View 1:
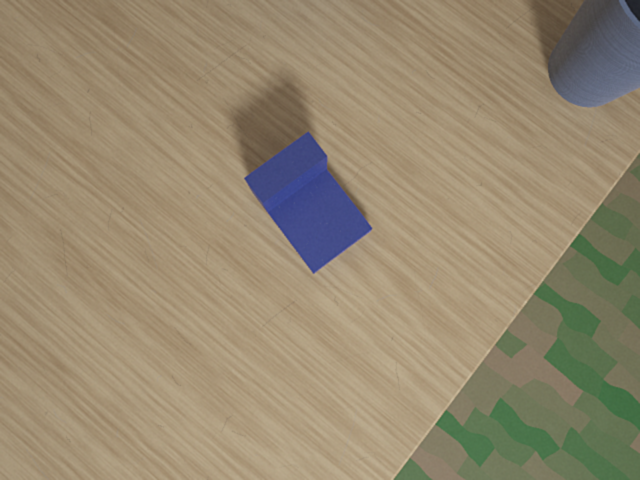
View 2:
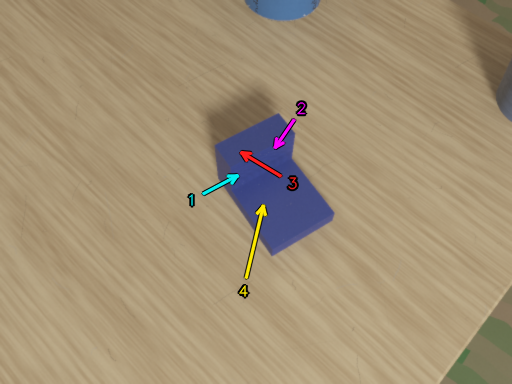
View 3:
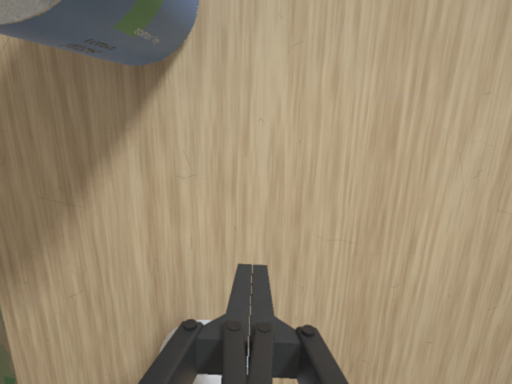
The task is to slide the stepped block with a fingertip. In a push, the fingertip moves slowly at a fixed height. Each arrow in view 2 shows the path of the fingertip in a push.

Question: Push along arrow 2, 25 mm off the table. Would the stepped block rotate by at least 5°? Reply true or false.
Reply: true
